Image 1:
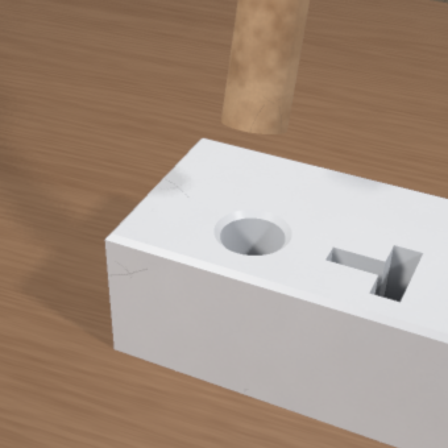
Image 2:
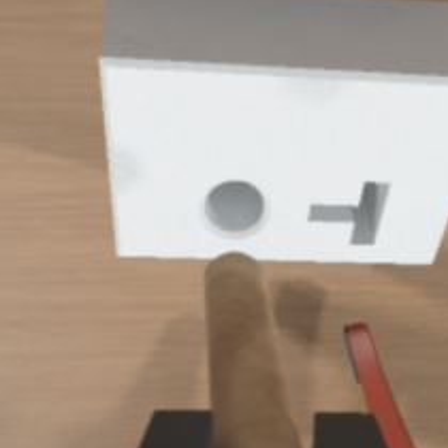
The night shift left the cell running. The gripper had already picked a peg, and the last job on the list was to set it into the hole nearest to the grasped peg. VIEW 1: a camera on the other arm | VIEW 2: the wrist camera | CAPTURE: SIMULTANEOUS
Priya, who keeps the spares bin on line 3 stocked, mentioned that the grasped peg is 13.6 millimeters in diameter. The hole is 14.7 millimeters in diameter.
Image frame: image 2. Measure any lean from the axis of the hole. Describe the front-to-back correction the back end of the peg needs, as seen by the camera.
Leaning away from the camera
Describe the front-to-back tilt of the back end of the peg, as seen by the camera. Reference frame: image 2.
Leaning toward the camera
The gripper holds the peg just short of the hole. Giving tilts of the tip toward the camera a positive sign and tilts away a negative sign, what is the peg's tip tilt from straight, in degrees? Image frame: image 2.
-18°
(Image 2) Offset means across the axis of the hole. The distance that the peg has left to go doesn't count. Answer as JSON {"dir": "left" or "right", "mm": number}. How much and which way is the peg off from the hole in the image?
{"dir": "left", "mm": 1.3}
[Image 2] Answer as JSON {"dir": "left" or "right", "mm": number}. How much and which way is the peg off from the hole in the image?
{"dir": "left", "mm": 1.3}
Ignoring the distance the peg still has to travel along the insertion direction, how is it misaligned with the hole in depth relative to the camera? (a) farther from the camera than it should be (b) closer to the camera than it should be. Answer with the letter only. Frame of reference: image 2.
b
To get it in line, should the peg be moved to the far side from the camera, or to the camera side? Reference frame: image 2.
To the far side from the camera, 1.1 mm.
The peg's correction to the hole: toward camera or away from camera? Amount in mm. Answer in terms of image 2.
Away from camera, 1.1 mm.
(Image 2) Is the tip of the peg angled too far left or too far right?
Too far left
